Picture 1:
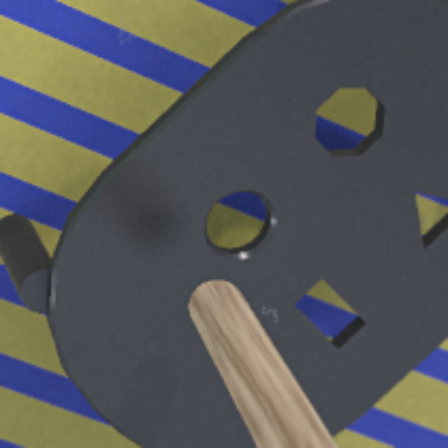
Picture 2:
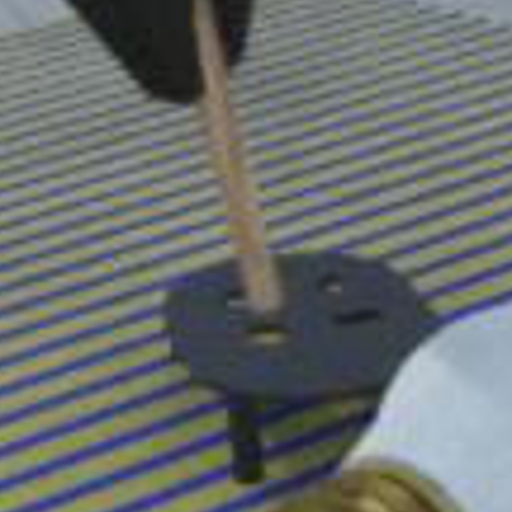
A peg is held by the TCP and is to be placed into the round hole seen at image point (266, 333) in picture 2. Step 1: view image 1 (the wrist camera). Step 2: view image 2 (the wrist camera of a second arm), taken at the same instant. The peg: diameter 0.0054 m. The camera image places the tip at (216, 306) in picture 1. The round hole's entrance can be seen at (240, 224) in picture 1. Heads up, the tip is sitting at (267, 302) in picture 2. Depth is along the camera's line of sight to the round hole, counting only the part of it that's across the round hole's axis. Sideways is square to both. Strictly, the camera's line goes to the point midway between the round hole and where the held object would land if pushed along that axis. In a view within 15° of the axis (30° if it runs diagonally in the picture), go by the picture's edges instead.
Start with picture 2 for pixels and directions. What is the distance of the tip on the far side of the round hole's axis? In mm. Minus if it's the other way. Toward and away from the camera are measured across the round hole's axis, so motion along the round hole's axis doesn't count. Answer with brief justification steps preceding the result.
Picture 2: tip at (267, 302), round hole at (266, 333)
Picture 1: tip at (216, 306), round hole at (240, 224)
Let g be the gap along the axis, d the offset away from picture 2's camera, and s the offset to the right in picture 2
s ≈ 0.4 mm
In picture 2 it looks 4.9 mm out along the axis: 0.91 g + 0.42 d = 4.9
In picture 1 it looks -7.1 mm across the axis (right is positive): 0.98 d - 0.18 s = -7.1
Solving: g = 8.7 mm, d = -7.2 mm
So: -7.2
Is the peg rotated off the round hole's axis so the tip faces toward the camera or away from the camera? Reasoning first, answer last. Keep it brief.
If it were straight, the peg would be seen about 66° from end-on
It's seen about 62° from end-on
Its rear end leans 66 - 62 = 4° toward the camera, so its tip points away from the camera
So: away
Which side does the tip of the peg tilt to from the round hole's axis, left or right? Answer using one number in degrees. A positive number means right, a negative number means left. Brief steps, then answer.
Tip at (267, 302)
30 mm back along its center line: (222, 133)
If it were straight, that would be at (253, 123)
The difference has a component of 30.8 px left
At about 6.63 px/mm, that's 30.8 / 6.63 = 4.6 mm
Its rear end leans asin(4.6 / 30) = 9° that way, so its tip points right
So: 9
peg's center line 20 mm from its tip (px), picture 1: (275, 410)
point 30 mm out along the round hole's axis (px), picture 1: (389, 389)
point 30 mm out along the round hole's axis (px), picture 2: (253, 161)
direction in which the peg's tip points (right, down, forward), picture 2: [0.23, 0.80, 0.55]
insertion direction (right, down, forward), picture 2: [0.08, 0.87, 0.49]
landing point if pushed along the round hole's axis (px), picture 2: (270, 351)
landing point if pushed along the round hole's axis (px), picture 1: (184, 264)
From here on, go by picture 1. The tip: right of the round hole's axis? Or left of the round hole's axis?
left
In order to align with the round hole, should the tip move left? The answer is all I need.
no
